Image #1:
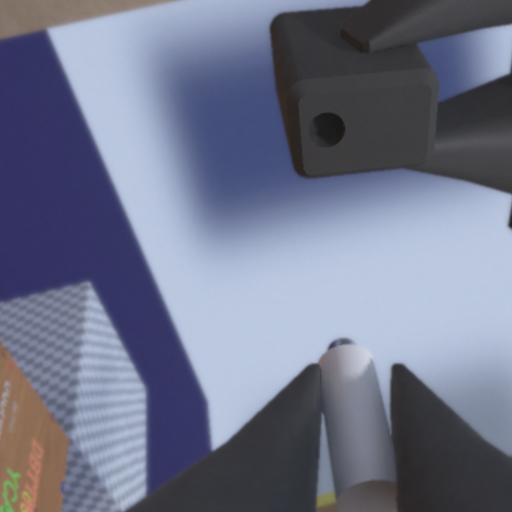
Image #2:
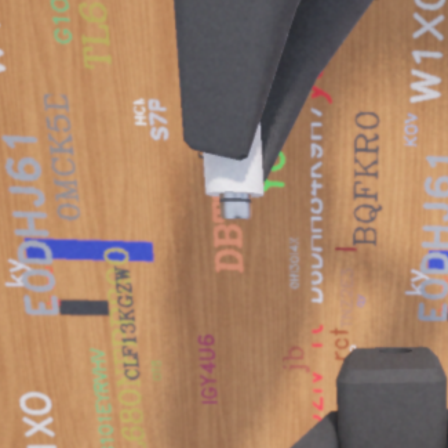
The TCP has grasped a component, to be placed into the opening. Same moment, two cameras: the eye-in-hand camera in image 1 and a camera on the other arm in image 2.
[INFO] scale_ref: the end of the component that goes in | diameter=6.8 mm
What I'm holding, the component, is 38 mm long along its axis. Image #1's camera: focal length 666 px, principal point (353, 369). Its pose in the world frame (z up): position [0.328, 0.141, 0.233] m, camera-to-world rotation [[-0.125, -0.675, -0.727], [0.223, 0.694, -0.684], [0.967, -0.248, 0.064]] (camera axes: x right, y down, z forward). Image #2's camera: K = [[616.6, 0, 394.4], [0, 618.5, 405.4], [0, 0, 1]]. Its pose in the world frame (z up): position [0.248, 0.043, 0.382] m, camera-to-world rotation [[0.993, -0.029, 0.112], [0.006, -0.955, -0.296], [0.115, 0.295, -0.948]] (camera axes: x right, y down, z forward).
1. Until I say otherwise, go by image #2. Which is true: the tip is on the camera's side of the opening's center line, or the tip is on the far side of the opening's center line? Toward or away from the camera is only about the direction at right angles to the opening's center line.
Far side

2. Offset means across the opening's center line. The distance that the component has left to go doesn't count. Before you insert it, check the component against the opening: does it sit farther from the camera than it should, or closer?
Farther

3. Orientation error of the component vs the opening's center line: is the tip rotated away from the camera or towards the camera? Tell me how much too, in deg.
2° towards

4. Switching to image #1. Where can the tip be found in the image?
(342, 348)

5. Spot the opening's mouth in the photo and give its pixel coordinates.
(326, 130)

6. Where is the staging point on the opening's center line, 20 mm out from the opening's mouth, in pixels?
(343, 182)

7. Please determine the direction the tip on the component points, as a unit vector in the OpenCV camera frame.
[-0.14, -0.71, 0.69]

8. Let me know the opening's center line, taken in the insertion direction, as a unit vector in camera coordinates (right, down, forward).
[-0.18, -0.72, 0.68]

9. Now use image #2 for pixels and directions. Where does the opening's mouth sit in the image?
(395, 350)

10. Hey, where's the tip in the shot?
(236, 219)

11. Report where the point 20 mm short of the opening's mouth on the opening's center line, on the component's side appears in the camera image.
(394, 258)

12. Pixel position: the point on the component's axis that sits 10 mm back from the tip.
(233, 170)

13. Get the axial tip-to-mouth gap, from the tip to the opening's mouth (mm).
28.5

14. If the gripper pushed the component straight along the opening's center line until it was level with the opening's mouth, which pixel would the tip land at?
(246, 351)

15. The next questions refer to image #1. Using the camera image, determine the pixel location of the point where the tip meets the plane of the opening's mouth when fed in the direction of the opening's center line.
(322, 265)
